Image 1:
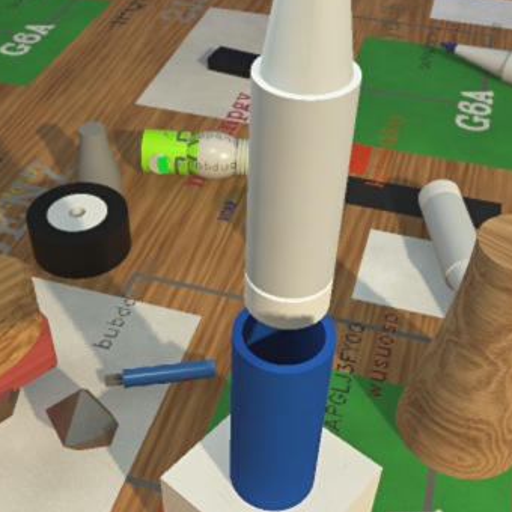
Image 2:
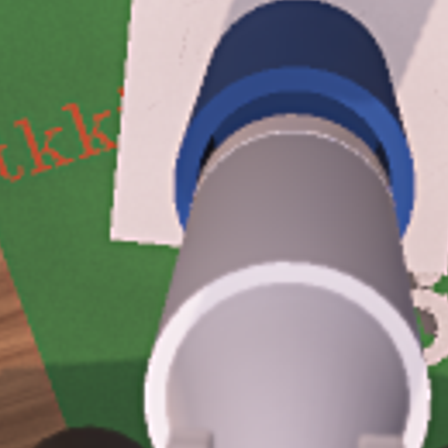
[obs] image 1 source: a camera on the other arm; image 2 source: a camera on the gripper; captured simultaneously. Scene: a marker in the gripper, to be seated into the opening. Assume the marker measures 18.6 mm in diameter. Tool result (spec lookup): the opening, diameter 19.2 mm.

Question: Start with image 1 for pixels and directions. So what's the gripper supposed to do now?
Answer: It's lined up and straight, so guide it straight in.
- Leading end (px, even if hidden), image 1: (286, 301)
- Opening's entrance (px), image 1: (283, 333)
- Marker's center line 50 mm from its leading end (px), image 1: (303, 96)
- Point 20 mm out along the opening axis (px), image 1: (289, 268)
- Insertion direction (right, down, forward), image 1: [0.00, 0.73, 0.69]
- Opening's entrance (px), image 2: (294, 186)
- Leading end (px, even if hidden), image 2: (293, 210)
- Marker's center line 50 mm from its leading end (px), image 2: (288, 377)
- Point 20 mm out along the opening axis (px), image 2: (292, 235)
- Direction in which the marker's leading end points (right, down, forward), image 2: [0.00, -0.19, 0.98]
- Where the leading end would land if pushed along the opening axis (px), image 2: (294, 186)
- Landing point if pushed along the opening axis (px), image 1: (283, 333)
